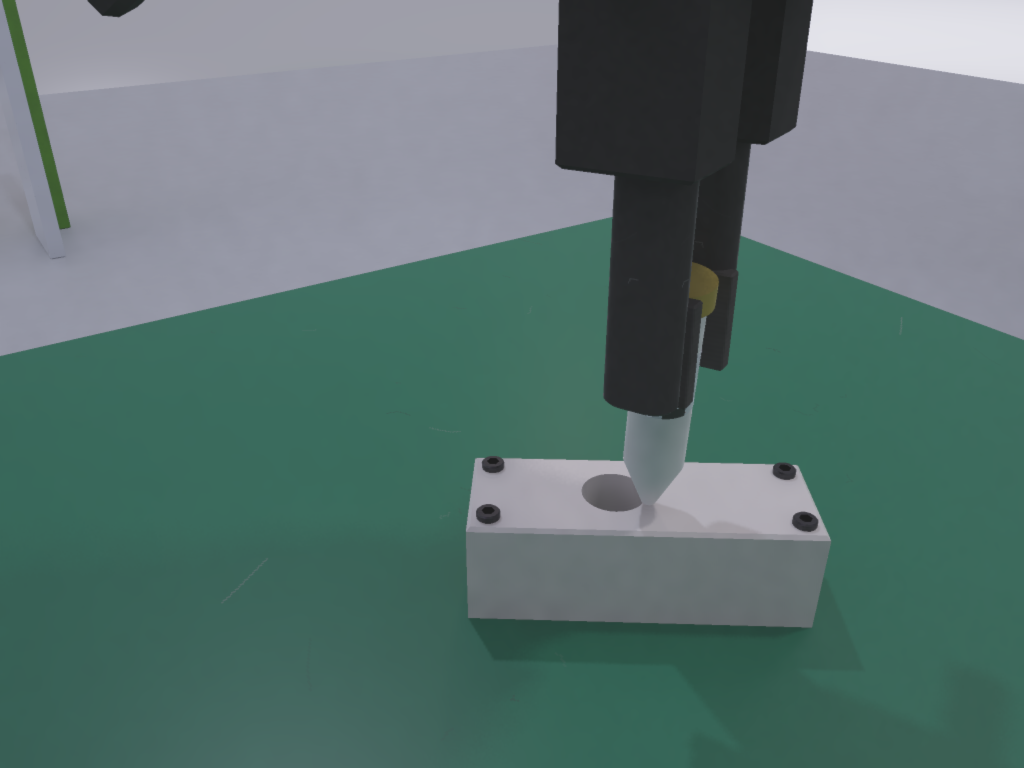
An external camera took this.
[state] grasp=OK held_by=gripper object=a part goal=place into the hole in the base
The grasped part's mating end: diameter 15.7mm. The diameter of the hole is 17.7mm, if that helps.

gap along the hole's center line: 1.2 mm

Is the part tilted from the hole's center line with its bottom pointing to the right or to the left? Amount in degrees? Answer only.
left, 1°
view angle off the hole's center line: 55°
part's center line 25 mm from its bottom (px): [657, 425]

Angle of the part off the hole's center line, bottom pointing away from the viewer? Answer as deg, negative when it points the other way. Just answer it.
+6

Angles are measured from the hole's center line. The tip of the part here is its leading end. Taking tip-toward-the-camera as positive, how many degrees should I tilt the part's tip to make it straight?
6 degrees
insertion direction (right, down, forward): [0.00, 0.88, 0.48]
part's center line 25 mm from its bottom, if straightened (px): [656, 420]
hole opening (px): [613, 492]

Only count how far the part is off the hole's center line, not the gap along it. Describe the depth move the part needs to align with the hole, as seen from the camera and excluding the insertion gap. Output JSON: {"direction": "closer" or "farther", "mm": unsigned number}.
{"direction": "farther", "mm": 3.9}

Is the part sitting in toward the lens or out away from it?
in
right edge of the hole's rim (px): [646, 495]
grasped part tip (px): [648, 500]

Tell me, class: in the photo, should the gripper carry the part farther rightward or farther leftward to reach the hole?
It should carry it farther leftward.

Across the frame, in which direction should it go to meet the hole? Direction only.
left
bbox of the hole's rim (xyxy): [581, 473, 646, 511]
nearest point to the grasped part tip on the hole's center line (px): [614, 488]
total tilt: 6°
